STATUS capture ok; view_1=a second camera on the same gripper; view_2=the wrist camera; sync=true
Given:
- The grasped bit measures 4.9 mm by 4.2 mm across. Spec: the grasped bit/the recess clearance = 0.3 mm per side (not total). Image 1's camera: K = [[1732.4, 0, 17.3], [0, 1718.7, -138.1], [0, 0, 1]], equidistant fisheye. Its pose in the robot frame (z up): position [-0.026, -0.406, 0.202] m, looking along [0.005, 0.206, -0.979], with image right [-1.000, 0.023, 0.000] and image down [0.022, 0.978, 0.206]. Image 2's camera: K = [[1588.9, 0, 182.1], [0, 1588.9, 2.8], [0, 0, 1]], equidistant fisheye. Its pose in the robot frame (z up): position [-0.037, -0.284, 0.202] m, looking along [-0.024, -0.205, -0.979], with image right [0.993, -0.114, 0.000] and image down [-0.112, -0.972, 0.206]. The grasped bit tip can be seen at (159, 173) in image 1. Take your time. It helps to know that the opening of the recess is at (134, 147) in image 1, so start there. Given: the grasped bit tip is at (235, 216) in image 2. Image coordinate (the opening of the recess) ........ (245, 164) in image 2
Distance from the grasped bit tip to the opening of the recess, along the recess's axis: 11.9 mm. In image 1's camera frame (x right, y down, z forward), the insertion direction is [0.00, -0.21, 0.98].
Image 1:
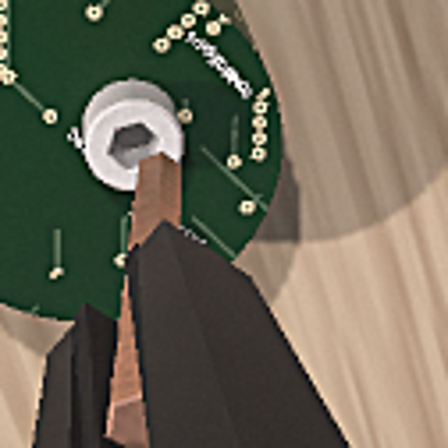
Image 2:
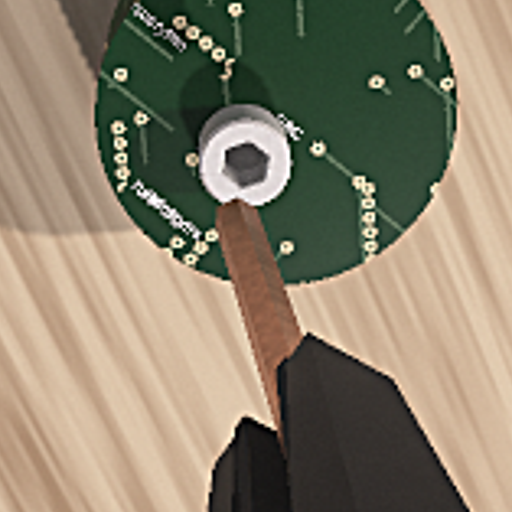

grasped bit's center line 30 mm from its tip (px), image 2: (281, 356)
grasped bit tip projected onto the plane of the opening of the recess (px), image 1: (150, 131)
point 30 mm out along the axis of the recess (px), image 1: (155, 266)
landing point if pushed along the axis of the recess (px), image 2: (232, 181)
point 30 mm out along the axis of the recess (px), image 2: (256, 260)
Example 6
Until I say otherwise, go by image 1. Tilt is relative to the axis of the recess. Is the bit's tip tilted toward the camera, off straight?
No.
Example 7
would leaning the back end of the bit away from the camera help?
yes
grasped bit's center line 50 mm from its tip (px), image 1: (144, 364)
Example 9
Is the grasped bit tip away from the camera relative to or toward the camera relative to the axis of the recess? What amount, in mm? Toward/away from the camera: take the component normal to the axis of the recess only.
toward, 1.5 mm
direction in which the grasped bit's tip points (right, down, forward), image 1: [0.10, -0.10, 0.99]
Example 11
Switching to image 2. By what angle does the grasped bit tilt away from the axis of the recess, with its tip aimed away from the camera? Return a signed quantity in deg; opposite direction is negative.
-6
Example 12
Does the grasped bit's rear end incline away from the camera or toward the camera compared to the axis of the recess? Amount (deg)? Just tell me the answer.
away, 6°
